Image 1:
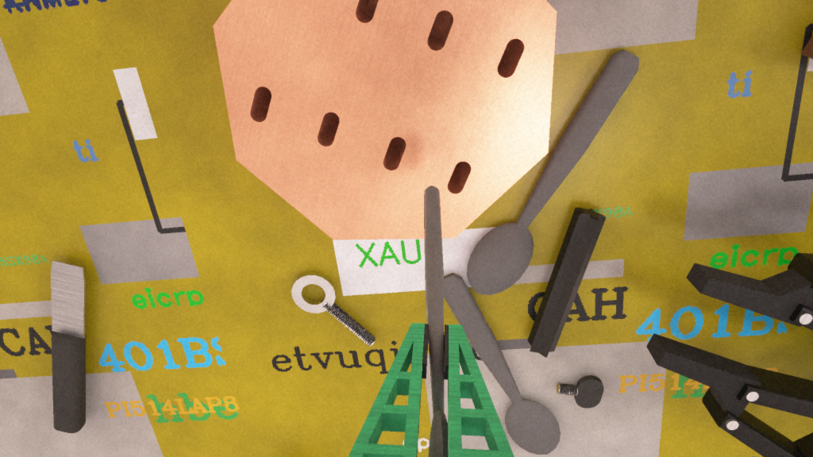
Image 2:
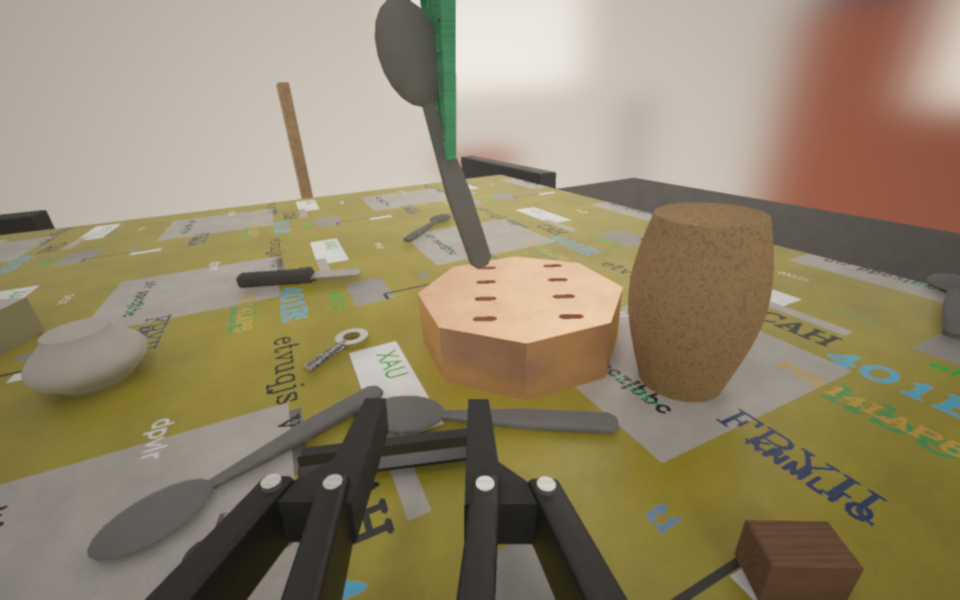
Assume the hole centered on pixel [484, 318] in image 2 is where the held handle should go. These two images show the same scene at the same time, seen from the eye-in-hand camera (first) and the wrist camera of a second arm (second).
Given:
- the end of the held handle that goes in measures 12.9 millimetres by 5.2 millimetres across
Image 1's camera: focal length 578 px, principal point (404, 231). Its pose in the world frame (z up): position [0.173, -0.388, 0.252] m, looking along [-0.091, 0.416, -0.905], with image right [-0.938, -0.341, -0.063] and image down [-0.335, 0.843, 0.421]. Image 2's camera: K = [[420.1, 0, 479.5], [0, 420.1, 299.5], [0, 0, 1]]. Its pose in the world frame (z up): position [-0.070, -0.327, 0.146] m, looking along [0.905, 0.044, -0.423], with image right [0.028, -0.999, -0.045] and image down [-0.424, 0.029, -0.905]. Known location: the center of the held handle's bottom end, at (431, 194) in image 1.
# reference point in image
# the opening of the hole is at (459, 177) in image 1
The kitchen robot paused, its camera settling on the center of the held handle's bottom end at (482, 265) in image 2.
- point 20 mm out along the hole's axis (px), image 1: (460, 196)
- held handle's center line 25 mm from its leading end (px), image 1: (433, 242)
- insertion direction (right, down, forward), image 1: [0.06, -0.42, 0.90]
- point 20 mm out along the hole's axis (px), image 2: (483, 286)
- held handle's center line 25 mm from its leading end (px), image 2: (469, 225)
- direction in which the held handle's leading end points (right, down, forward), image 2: [0.29, 0.80, 0.52]
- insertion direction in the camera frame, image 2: [0.05, 0.91, 0.42]
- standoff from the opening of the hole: 27.8 mm
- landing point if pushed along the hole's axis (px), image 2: (484, 310)
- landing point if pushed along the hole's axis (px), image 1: (432, 168)
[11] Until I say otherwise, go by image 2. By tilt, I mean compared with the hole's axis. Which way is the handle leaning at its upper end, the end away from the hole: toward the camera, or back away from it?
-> Toward the camera
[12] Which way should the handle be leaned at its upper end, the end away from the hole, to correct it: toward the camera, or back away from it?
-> Back away from it
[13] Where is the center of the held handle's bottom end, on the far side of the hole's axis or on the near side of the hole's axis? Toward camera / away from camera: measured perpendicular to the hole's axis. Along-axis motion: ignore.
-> far side
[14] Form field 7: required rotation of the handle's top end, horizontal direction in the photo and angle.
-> Right, 14.4°
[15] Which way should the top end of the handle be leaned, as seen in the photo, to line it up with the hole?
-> Right
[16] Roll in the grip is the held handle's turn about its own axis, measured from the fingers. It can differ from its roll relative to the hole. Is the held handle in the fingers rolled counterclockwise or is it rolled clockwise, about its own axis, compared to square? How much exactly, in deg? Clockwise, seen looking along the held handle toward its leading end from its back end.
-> 0.5° clockwise
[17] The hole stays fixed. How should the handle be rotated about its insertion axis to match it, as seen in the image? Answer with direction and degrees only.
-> clockwise 19.8 degrees
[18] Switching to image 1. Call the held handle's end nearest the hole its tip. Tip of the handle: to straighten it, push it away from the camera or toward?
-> Away
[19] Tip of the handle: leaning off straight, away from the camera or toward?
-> Toward
